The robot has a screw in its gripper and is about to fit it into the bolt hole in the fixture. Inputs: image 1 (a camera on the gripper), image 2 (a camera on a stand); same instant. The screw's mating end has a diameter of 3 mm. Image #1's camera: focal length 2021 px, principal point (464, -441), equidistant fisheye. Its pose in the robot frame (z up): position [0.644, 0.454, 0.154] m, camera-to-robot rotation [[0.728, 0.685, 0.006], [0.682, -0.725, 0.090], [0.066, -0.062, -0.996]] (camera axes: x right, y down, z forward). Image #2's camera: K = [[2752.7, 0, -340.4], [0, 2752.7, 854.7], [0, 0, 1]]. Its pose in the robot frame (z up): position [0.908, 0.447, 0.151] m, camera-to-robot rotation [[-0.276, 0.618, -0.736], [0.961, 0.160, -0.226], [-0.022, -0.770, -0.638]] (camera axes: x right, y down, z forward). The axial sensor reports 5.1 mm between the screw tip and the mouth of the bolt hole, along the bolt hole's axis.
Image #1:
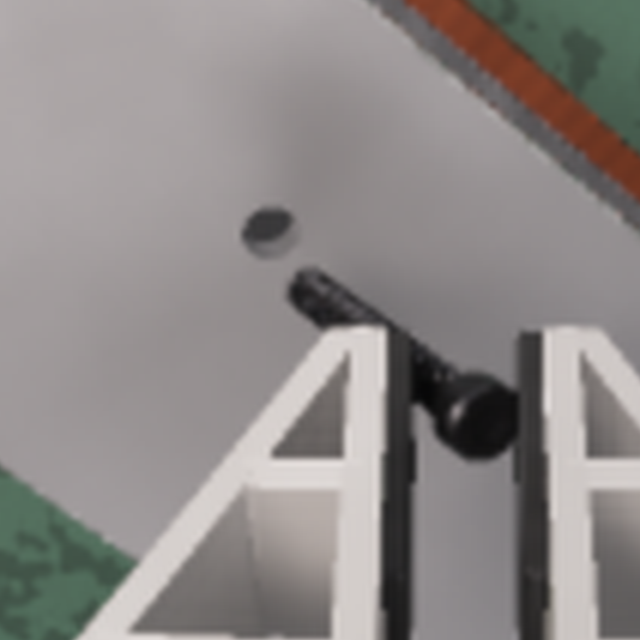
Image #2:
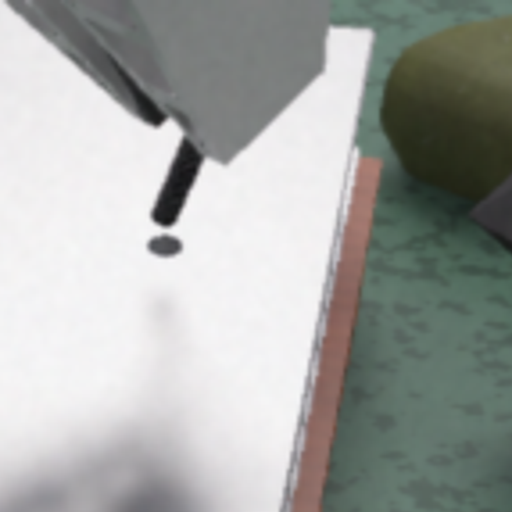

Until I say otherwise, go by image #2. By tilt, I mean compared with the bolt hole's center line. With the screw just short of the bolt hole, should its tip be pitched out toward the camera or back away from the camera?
Out toward the camera

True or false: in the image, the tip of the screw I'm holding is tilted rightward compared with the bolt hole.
False

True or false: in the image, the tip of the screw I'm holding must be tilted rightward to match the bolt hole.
True

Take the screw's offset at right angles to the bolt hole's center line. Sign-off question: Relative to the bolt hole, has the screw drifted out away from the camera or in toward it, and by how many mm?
In toward the camera, 2.2 mm

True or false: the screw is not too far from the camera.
True
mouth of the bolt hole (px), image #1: (270, 234)
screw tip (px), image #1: (306, 288)
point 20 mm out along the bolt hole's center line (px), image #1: (318, 376)
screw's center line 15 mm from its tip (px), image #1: (416, 371)
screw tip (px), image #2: (163, 217)
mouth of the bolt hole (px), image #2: (165, 245)
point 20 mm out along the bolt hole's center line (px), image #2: (179, 69)
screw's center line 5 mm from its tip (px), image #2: (178, 182)
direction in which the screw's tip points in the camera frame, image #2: [-0.12, 0.45, 0.89]
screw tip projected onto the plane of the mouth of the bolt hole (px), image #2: (160, 260)
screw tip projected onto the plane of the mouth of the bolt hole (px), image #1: (294, 255)

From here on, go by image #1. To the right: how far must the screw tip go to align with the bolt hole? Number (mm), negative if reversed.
-1.0

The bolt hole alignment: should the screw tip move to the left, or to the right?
left
